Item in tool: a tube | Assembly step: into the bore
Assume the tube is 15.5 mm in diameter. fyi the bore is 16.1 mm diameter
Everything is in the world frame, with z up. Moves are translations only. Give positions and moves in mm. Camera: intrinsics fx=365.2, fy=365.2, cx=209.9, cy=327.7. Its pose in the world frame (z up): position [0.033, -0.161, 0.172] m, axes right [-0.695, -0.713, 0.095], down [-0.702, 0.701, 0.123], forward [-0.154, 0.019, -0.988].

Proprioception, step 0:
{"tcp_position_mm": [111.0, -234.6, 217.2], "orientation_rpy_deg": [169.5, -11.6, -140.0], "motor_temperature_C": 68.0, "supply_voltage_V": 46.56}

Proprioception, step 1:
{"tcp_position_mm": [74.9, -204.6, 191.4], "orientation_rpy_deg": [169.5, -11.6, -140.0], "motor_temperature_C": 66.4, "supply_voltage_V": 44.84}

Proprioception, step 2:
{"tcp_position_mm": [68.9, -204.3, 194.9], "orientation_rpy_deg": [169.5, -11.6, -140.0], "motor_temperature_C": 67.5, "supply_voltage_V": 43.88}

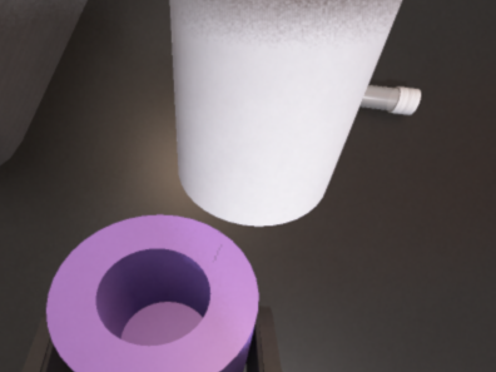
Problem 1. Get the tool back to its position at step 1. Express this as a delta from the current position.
[6.0, -0.3, -3.5]
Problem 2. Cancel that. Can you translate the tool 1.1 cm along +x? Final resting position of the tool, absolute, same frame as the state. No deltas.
[79.9, -204.3, 194.9]
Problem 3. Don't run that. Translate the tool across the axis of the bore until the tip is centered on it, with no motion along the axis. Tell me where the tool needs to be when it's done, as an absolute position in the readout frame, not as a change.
[75.2, -192.8, 196.1]
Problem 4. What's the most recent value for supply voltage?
43.88 V
